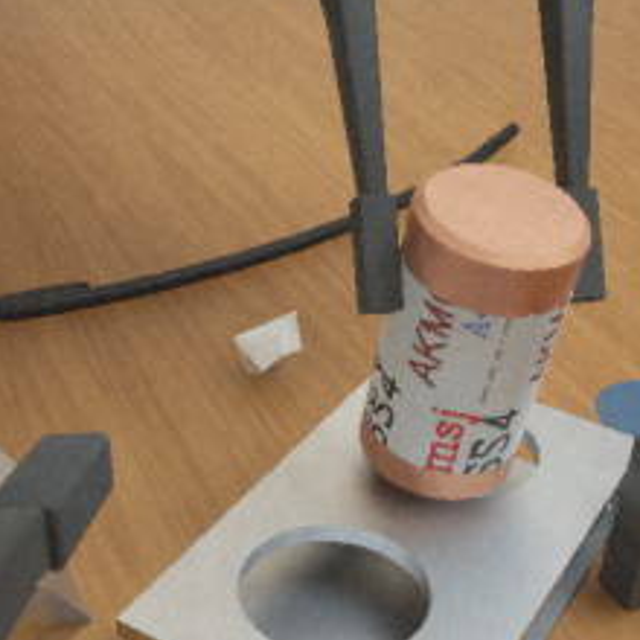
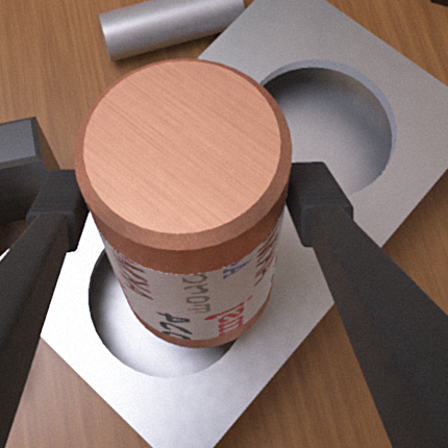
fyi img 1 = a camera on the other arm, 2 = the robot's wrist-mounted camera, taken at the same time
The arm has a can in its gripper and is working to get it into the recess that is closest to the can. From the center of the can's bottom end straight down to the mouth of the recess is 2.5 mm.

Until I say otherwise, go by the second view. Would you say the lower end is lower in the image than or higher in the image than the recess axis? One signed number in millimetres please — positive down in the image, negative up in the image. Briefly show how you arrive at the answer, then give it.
Lower end at (197, 275), recess at (167, 293)
Gap along the axis ≈ 2.5 mm
Pushed straight in, it lands at (196, 277)
Its miss has a component of 15.9 px up in the image
Scale that way ≈ 3.98 px/mm
Offset = 15.9 / 3.98 = 4.0 mm
Final answer: -4.0
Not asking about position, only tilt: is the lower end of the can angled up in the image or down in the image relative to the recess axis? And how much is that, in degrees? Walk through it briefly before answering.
Lower end at (197, 275)
50 mm back along its center line: (186, 188)
If it were straight, that would be at (201, 223)
The difference has a component of 35.9 px up in the image
At about 5.16 px/mm, that's 35.9 / 5.16 = 7.0 mm
Its top leans asin(7.0 / 50) = 8° that way, so its lower end points down in the image
Final answer: down, 8 deg
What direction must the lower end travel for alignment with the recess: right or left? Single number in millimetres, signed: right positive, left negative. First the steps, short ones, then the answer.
Lower end at (197, 275), recess at (167, 293)
Gap along the axis ≈ 2.5 mm
Pushed straight in, it lands at (196, 277)
Its miss has a component of 29.7 px right
Scale that way ≈ 3.99 px/mm
Offset = 29.7 / 3.99 = 7.4 mm
Final answer: -7.4
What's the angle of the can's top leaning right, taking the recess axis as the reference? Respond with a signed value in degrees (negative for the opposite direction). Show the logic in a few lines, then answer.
Lower end at (197, 275)
50 mm back along its center line: (186, 188)
If it were straight, that would be at (201, 223)
The difference has a component of 14.5 px left
At about 5.38 px/mm, that's 14.5 / 5.38 = 2.7 mm
Its top leans asin(2.7 / 50) = 3° that way, so its lower end points right
Final answer: -3
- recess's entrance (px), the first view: (456, 444)
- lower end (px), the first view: (433, 448)
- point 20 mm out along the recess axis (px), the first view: (467, 376)
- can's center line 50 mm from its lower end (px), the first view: (483, 279)
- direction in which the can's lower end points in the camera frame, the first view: [-0.14, 0.74, 0.66]
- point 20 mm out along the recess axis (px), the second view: (165, 278)
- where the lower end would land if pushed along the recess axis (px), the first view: (432, 457)
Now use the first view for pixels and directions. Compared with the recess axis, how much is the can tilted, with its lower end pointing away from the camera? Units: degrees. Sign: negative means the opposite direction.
6
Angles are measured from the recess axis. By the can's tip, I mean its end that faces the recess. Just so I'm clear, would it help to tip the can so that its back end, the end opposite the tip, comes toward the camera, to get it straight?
No
